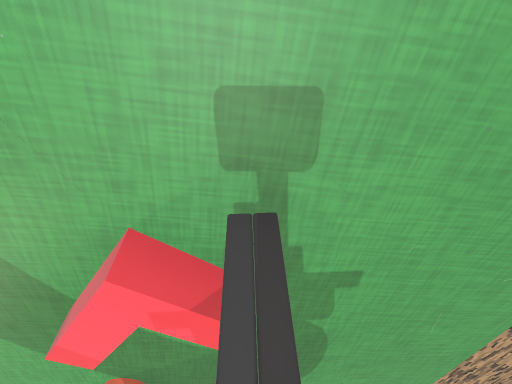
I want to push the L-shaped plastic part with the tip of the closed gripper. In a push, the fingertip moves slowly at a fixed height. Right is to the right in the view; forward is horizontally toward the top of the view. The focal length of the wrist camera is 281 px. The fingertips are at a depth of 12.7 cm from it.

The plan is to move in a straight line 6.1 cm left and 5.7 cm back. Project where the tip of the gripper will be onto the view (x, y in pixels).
(147, 303)

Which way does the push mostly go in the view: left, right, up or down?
left

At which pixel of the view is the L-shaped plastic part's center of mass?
(141, 304)

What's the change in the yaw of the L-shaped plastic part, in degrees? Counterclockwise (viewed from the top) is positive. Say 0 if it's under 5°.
0

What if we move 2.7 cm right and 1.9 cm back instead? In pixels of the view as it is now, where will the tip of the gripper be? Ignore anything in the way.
(307, 256)

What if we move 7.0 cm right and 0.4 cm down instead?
(402, 220)

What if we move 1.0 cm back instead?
(253, 245)

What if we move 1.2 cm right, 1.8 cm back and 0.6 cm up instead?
(277, 265)

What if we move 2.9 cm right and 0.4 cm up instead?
(318, 236)

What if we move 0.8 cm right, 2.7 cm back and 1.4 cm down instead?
(266, 245)
